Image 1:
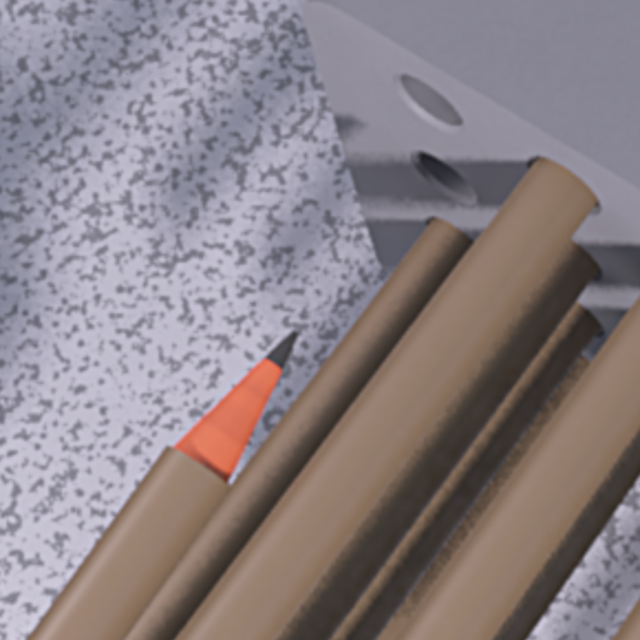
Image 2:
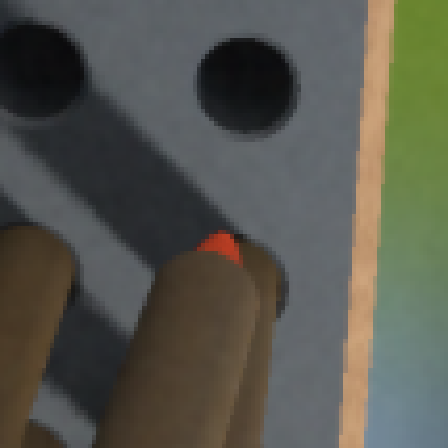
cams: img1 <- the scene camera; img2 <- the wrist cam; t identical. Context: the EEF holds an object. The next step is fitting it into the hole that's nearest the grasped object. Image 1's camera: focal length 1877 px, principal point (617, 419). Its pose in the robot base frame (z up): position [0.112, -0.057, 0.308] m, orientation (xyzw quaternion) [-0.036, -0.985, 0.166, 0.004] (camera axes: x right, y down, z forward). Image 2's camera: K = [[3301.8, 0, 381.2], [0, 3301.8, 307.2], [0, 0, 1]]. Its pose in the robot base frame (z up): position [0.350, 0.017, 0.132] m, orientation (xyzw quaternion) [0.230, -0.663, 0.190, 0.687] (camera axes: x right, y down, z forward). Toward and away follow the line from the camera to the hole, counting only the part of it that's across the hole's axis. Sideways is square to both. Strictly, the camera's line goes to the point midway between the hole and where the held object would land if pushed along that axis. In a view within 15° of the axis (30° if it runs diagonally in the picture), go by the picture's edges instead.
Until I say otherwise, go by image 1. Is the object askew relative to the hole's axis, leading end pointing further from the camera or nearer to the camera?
nearer

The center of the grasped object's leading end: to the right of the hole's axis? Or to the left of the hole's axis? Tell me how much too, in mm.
3.8 mm right

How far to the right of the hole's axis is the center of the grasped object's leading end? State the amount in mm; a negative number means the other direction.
3.8

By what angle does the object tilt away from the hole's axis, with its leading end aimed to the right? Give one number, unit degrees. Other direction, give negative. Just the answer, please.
-2.1

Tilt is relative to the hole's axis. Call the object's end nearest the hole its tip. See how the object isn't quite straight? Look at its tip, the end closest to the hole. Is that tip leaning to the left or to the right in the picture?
Left

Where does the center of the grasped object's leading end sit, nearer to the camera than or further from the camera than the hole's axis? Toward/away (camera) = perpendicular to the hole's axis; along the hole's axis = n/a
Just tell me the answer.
nearer

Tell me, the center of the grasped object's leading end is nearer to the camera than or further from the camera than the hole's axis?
nearer
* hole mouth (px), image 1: (428, 104)
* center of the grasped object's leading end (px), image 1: (296, 331)
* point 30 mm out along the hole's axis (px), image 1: (264, 313)
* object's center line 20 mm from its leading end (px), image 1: (185, 486)
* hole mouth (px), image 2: (243, 87)
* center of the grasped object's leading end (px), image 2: (226, 230)
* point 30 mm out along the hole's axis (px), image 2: (226, 180)
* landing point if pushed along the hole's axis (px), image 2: (243, 133)
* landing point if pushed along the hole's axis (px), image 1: (458, 121)
